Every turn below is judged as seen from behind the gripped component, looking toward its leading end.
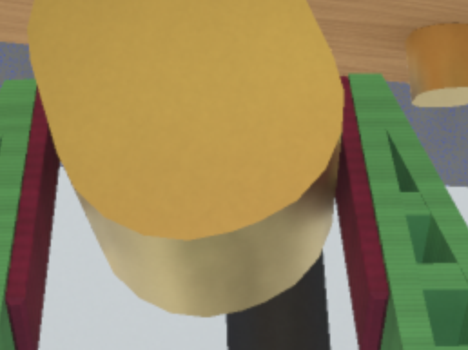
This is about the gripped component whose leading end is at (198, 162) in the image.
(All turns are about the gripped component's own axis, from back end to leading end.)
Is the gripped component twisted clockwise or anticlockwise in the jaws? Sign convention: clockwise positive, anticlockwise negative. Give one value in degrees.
-18
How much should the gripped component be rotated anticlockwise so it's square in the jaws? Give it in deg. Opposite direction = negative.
-18
